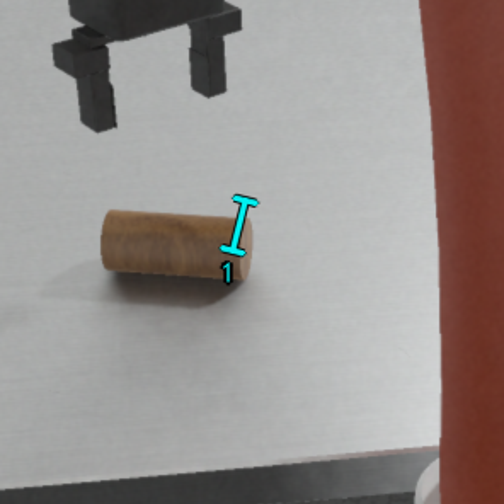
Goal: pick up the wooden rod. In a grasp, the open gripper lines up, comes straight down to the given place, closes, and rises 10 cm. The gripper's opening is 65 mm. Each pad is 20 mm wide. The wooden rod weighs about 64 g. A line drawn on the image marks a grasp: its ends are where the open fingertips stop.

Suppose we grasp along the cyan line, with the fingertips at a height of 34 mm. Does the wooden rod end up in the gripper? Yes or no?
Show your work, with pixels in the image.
Open fingertips: (232, 250) and (245, 200)
Way in: clear.
The fingers overlap it by 5 mm from their tips.
They meet a corner or a slope.
That's too steep for friction to hold.
Answer: No
